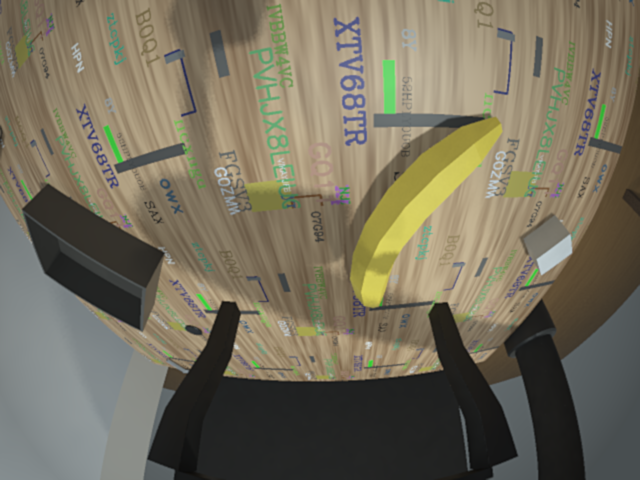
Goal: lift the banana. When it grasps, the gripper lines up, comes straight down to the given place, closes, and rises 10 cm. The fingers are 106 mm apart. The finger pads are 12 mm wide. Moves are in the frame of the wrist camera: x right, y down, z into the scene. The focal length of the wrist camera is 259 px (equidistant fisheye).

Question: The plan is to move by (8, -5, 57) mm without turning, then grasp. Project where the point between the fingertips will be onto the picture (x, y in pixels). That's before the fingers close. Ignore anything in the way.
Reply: (342, 284)

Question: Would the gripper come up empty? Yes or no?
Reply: No
